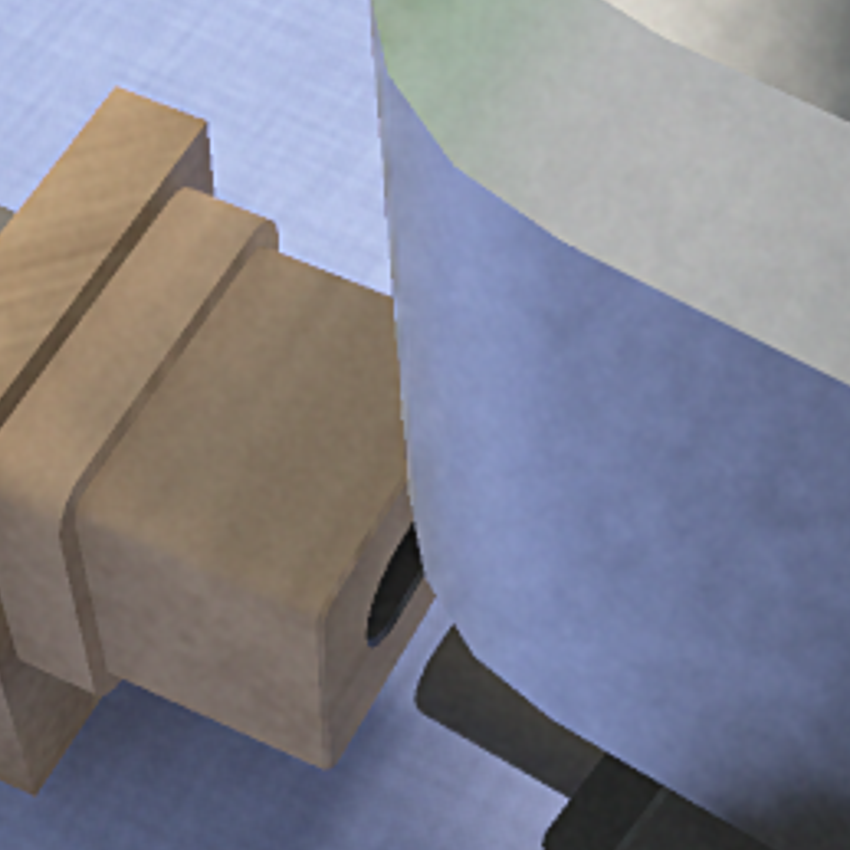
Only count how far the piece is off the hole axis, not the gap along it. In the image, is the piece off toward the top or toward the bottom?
Bottom
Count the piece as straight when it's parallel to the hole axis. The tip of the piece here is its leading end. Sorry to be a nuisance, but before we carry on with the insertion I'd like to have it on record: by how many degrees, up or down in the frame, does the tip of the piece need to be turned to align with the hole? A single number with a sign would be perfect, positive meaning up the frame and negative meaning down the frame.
-6.0°
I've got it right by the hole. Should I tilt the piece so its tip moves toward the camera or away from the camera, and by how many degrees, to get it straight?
Tip toward the camera, 1.9°
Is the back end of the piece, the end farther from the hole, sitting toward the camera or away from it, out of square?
Toward the camera
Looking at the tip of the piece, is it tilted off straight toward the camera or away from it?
Away
